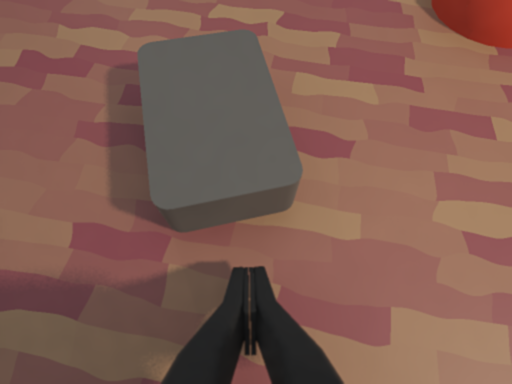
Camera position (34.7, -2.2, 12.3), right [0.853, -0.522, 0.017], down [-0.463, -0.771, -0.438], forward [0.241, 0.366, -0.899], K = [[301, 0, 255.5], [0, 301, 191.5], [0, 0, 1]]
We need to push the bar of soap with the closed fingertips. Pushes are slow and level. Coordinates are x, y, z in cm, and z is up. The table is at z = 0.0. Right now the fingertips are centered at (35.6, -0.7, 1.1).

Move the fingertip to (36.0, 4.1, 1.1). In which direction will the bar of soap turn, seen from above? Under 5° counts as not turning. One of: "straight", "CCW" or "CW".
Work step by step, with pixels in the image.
The push goes from (249, 284) to (198, 179).
In the image, it goes mostly up.
The center of mass is at (214, 124).
The push's line passes left of the center of mass.
Pushing up, left of the center of mass, turns it clockwise.
Answer: CW
